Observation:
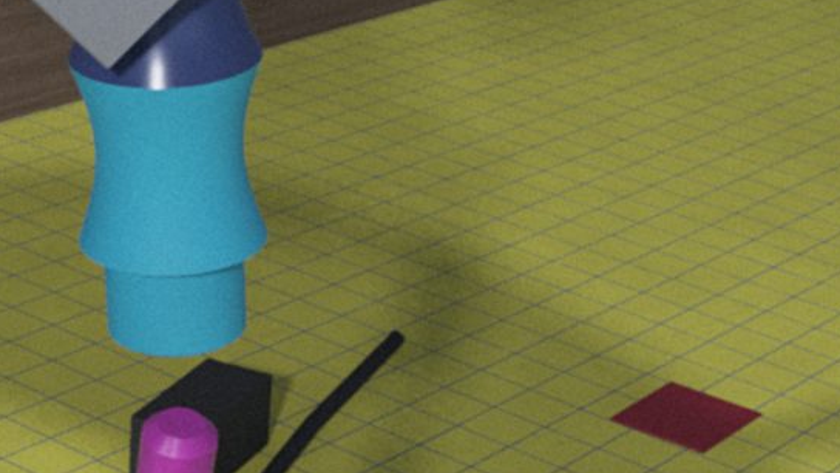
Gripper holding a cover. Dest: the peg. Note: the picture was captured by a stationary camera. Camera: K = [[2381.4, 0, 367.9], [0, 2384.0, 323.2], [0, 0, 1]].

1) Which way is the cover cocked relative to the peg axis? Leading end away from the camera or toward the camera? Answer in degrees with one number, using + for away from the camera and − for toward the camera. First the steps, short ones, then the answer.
If it were straight, the cover would be seen about 53° from end-on
It's seen about 64° from end-on
Its tail end leans 64 - 53 = 11° away from the camera, so its leading end points toward the camera
Answer: -11
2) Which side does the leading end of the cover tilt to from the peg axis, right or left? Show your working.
Leading end at (177, 326)
30 mm back along its center line: (166, 71)
If it were straight, that would be at (207, 98)
The difference has a component of 45.2 px left
At about 9.61 px/mm, that's 45.2 / 9.61 = 4.7 mm
Its tail end leans asin(4.7 / 30) = 9° that way, so its leading end points right
Answer: Right
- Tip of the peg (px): (181, 423)
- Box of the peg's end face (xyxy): [157, 407, 205, 439]
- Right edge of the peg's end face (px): (205, 426)
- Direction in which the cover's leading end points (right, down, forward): [0.00, 0.90, 0.44]
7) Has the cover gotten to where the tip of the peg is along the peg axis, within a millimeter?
No
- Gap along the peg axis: 13.6 mm
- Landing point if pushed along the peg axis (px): (165, 420)
